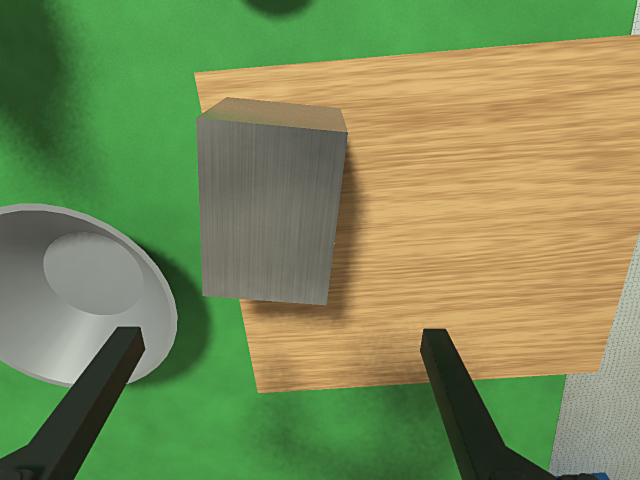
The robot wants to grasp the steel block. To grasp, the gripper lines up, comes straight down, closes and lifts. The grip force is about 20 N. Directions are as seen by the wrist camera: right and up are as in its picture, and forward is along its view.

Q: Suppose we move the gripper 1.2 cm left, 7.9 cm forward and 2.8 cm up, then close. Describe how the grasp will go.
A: It swings in the fingers, since they grip too far from its center of mass.

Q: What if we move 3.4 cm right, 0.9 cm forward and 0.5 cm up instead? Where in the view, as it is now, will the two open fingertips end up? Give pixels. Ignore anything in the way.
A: (257, 316) and (516, 317)

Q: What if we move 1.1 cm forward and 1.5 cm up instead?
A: (157, 285) and (413, 287)

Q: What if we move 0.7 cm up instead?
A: (143, 317) and (421, 319)

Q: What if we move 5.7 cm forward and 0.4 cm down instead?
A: (197, 316) and (390, 318)

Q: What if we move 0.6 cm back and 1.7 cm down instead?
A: (133, 402) and (426, 403)

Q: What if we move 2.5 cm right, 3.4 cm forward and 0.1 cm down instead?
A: (242, 320) and (462, 322)

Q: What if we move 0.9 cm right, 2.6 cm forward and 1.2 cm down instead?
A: (195, 353) and (426, 354)

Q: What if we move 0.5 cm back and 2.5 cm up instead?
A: (136, 259) and (425, 262)
